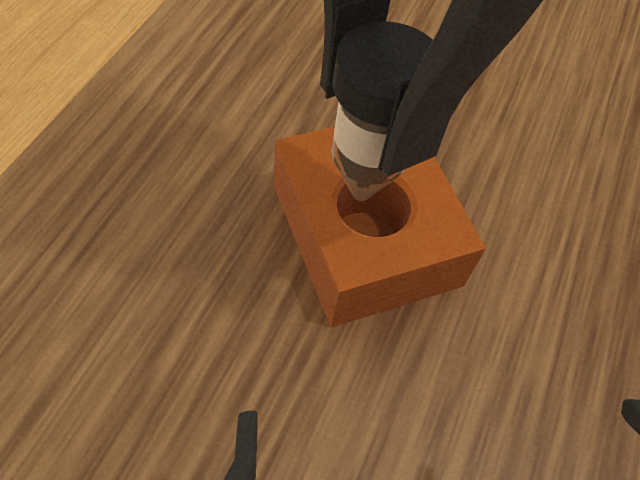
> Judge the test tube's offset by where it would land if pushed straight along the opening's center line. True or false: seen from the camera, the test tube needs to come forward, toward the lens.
False

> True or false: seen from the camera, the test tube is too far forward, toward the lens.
True

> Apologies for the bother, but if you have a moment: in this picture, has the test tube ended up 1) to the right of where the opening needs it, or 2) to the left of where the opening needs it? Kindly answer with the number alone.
2
